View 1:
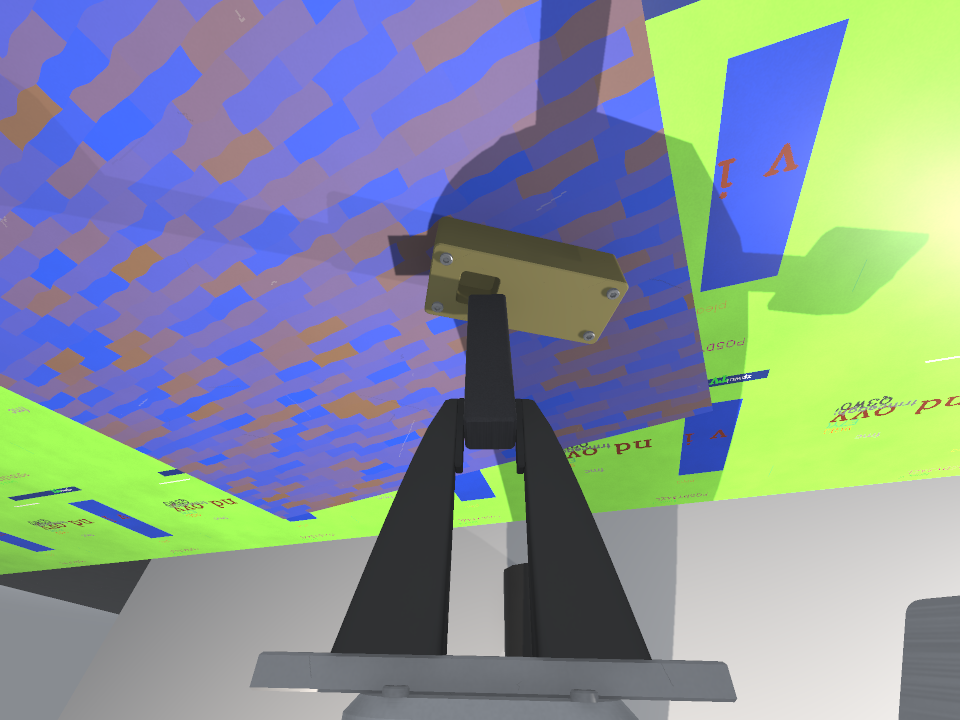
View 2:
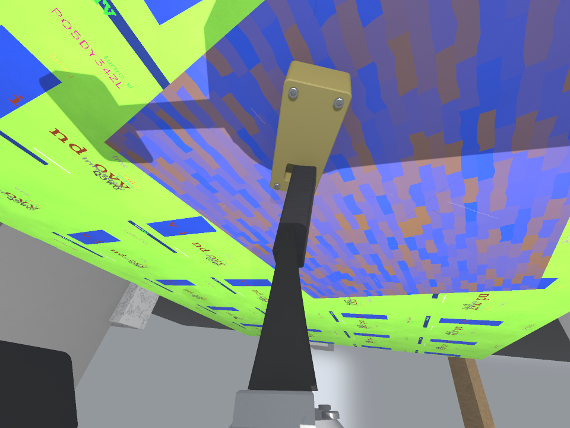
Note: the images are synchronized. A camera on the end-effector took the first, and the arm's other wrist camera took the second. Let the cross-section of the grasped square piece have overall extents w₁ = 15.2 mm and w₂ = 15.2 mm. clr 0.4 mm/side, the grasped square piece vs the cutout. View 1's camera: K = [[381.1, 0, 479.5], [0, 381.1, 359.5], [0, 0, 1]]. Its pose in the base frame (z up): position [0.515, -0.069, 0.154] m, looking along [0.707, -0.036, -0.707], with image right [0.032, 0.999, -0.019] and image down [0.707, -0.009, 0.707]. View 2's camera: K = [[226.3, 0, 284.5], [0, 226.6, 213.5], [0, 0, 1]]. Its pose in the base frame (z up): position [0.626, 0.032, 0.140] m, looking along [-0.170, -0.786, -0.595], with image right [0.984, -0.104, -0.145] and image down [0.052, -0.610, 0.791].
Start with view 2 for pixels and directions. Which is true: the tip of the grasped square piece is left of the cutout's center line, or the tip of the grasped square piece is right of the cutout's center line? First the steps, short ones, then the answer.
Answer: Leading end at (305, 173), cutout at (296, 174)
Gap along the axis ≈ 3.5 mm
Pushed straight in, it lands at (305, 170)
Its miss has a component of 8.4 px right
Scale that way ≈ 1.45 px/mm
Offset = 8.4 / 1.45 = 5.8 mm
Answer: Right
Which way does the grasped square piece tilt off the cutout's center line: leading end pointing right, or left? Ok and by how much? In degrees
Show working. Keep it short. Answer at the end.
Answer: Leading end at (305, 173)
30 mm back along its center line: (298, 207)
If it were straight, that would be at (300, 208)
The difference has a component of 2.1 px left
At about 1.69 px/mm, that's 2.1 / 1.69 = 1.2 mm
Its tail end leans asin(1.2 / 30) = 2° that way, so its leading end points right
Answer: Right, 2°
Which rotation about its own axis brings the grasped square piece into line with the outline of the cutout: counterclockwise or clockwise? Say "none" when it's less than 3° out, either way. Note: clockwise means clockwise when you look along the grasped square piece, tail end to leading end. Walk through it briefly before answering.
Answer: Across its leading end, its midline runs from (295, 173) to (315, 174)
Matched to the cutout, that would run from (295, 171) to (314, 176)
So it's rolled about 14° counterclockwise
Answer: Clockwise
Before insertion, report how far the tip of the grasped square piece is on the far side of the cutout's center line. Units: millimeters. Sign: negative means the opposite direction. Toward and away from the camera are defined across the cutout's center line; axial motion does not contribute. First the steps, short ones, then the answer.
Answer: View 2: leading end at (305, 173), cutout at (296, 174)
View 1: leading end at (487, 308), cutout at (477, 290)
Let g be the gap along the axis, d the offset away from view 2's camera, and s the offset to the right in view 2
s ≈ 5.8 mm
In view 2 it looks -1.3 mm out along the axis: 0.69 g + 0.73 d - 0.02 s = -1.3
In view 1 it looks 4.4 mm across the axis (right is positive): -1.0 d - 0.09 s = 4.4
Solving: g = 3.5 mm, d = -4.9 mm
Answer: -4.9
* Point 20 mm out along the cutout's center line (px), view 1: (476, 321)
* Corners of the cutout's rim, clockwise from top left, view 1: (462, 270), (501, 278), (491, 309), (455, 302)
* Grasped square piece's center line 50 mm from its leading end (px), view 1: (489, 398)
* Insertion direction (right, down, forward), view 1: [0.02, -0.71, 0.71]
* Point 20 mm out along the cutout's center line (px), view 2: (292, 195)
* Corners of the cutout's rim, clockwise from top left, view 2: (287, 163), (310, 168), (305, 184), (283, 179)
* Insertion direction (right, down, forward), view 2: [0.14, -0.79, 0.59]
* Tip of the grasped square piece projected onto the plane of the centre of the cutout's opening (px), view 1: (487, 303)
